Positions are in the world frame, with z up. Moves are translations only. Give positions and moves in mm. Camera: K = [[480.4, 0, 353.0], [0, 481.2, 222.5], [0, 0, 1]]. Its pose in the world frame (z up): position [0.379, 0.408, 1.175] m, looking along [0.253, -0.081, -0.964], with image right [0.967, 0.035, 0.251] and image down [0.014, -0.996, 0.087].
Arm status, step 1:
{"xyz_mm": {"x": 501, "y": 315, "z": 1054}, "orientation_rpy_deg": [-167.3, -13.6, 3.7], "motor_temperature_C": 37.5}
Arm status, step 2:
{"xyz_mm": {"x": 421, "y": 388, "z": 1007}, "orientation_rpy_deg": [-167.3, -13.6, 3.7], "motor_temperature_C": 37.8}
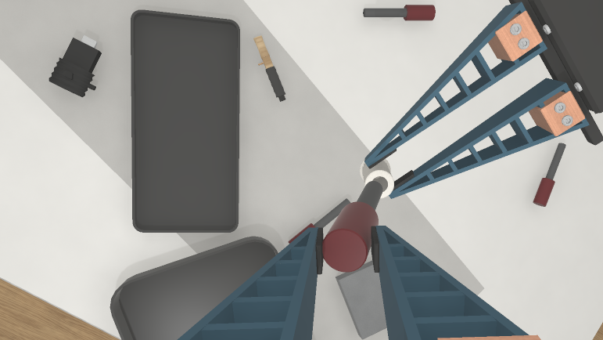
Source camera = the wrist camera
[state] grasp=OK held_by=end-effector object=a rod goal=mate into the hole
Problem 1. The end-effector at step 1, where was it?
{"x": 501, "y": 315, "z": 1054}
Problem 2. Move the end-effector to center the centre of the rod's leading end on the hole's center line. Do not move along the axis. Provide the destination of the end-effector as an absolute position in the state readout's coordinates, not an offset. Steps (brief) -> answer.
Now at {"x": 421, "y": 388, "z": 1007}
Move by {"x": 5, "y": -4, "z": 0}
x: 421 + 5 = 426
y: 388 - 4 = 384
z: 1007 + 0 = 1007
=> {"x": 426, "y": 384, "z": 1007}
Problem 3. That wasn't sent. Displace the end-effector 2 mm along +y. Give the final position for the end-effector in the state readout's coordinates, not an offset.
{"x": 421, "y": 390, "z": 1007}
